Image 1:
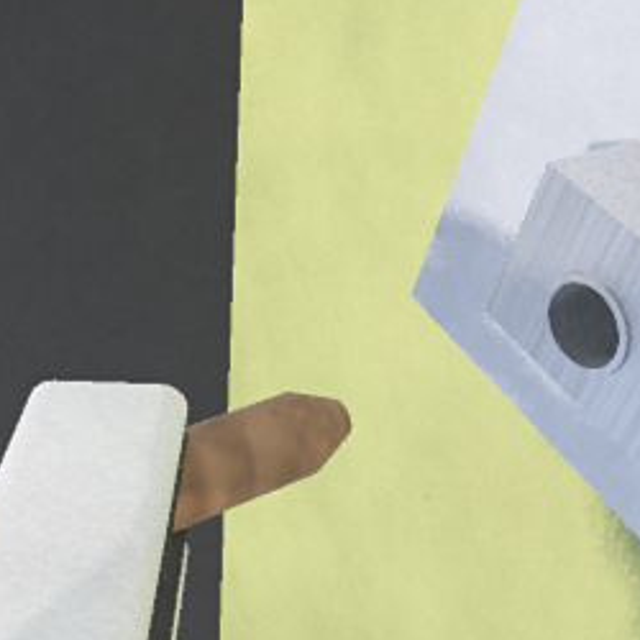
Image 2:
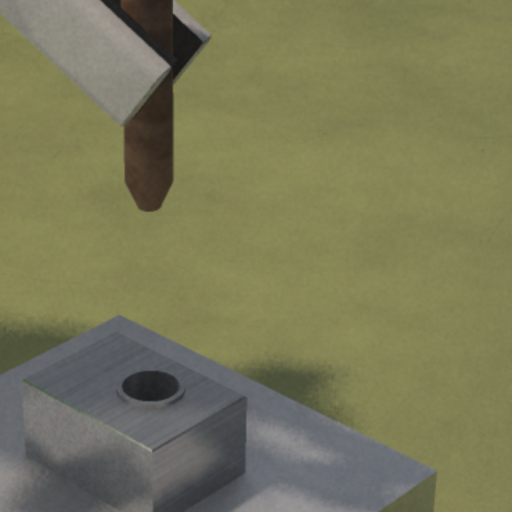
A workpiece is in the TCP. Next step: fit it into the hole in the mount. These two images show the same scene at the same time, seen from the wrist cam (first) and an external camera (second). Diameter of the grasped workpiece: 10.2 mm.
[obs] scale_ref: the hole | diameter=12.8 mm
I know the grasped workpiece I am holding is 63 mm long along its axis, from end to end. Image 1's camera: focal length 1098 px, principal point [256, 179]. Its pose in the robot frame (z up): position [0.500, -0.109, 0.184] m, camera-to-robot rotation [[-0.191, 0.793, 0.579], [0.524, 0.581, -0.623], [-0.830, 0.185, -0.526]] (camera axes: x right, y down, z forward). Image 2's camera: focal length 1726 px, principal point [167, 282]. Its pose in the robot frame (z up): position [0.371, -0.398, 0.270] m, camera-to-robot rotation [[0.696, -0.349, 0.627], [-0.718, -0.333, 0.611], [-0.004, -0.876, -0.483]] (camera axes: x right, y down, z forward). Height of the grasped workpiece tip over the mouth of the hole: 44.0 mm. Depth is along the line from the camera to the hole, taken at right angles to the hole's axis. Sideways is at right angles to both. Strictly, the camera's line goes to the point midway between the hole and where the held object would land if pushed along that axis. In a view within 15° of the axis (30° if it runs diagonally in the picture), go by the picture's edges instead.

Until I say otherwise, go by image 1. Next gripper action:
It's lined up and straight, so guide it straight in.
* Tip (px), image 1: [339, 417]
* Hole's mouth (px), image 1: [582, 325]
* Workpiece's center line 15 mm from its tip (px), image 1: [236, 457]
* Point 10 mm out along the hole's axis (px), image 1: [533, 344]
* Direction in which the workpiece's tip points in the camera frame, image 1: [0.83, -0.19, 0.53]
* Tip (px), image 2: [149, 206]
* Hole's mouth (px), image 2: [150, 385]
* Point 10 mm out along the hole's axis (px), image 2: [150, 346]
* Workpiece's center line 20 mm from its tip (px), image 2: [148, 118]
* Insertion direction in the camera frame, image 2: [0.00, 0.88, 0.48]
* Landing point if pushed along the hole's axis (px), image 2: [151, 385]
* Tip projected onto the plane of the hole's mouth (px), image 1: [582, 326]
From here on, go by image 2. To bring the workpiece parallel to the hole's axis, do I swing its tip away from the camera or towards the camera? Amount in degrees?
0.1° away
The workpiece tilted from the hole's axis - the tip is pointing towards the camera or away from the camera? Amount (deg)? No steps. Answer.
0.1° towards
